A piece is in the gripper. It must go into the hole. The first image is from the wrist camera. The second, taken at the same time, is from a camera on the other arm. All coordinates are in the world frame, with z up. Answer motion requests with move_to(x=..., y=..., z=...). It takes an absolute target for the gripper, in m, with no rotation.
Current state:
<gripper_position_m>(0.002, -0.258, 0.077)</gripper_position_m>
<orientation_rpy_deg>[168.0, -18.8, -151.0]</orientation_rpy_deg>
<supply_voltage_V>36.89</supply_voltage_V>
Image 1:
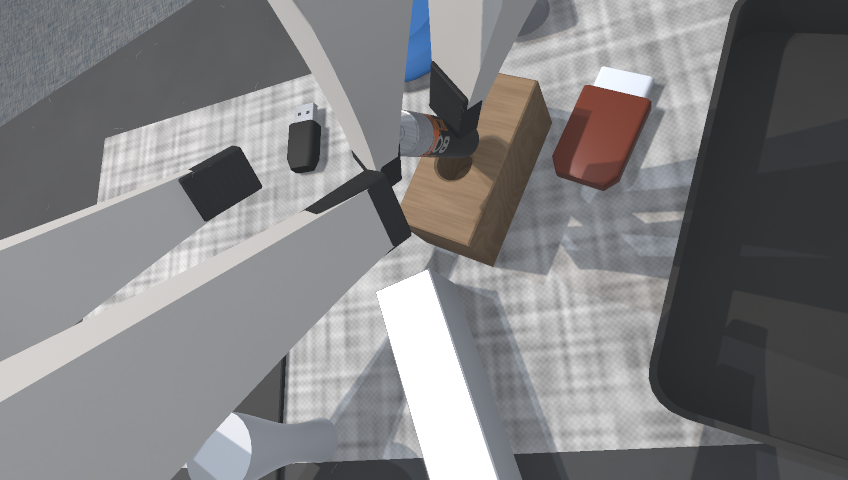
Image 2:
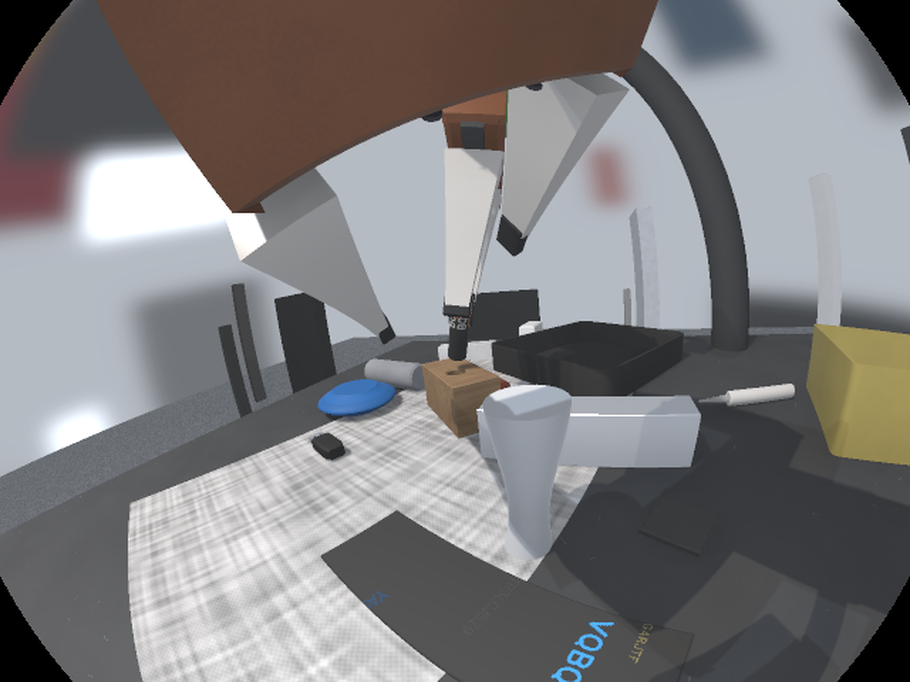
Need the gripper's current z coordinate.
0.077

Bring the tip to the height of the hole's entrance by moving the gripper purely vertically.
move_to(x=0.002, y=-0.258, z=0.067)

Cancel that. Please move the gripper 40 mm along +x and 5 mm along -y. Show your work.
Now at (0.002, -0.258, 0.077)
Move by (0.040, -0.005, 0.000)
x: 0.002 + 0.040 = 0.042
y: -0.258 - 0.005 = -0.263
z: 0.077 + 0.000 = 0.077
So: move_to(x=0.042, y=-0.263, z=0.077)

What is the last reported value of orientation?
[168.0, -18.8, -151.0]
